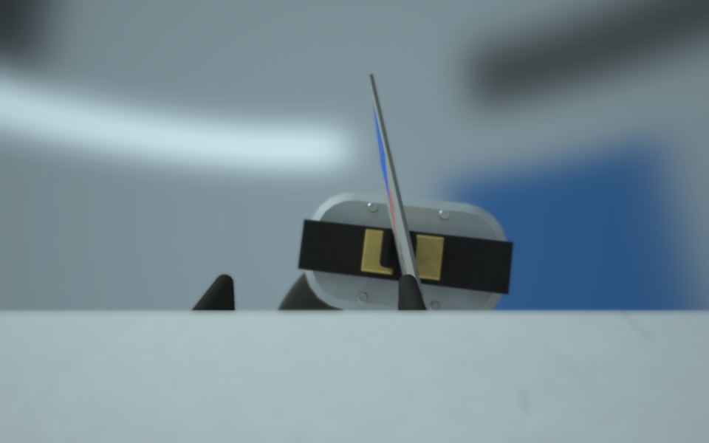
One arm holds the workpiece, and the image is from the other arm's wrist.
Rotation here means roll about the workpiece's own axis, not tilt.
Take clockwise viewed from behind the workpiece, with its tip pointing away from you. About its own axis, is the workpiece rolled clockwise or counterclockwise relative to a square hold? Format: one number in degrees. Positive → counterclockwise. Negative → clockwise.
-19

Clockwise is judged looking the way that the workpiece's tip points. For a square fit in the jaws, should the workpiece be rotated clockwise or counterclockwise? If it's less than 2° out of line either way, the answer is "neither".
Counterclockwise

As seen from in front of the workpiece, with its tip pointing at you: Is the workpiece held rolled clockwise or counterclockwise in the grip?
Counterclockwise
